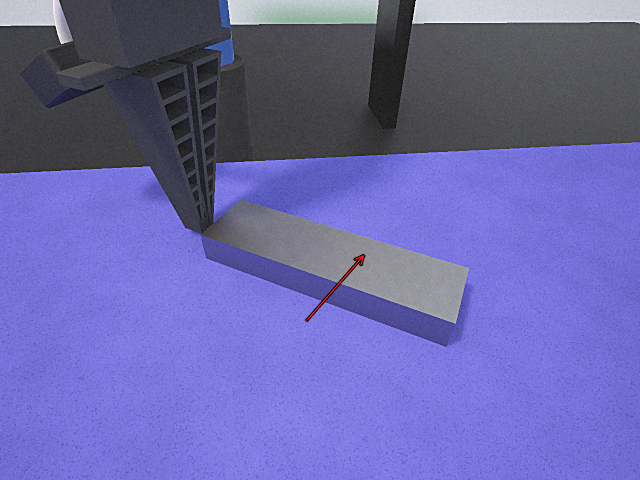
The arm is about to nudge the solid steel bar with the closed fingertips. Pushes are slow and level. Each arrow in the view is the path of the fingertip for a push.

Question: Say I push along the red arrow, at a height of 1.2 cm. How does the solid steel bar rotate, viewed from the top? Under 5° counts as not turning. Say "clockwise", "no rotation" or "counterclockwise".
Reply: counterclockwise
